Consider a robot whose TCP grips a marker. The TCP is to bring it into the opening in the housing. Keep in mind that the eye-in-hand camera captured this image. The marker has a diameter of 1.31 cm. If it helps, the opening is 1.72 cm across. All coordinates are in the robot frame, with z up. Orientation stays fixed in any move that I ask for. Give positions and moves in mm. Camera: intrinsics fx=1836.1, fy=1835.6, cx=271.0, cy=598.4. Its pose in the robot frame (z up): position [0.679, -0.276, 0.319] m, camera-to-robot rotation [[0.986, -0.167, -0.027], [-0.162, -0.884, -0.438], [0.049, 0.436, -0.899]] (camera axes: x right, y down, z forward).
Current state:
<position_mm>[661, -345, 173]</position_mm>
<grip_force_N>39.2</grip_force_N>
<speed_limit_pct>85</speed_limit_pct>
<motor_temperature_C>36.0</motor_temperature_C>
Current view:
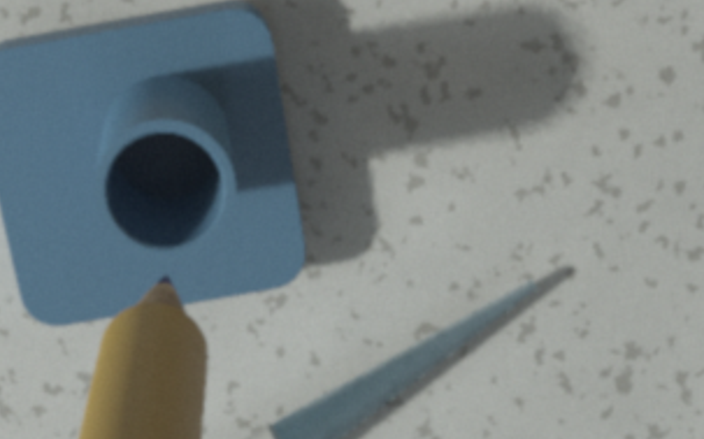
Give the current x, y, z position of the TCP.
[661, -345, 173]
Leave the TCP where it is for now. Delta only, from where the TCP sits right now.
[0, 0, 0]
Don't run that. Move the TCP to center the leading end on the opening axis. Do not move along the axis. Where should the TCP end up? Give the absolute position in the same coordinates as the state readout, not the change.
[662, -341, 173]
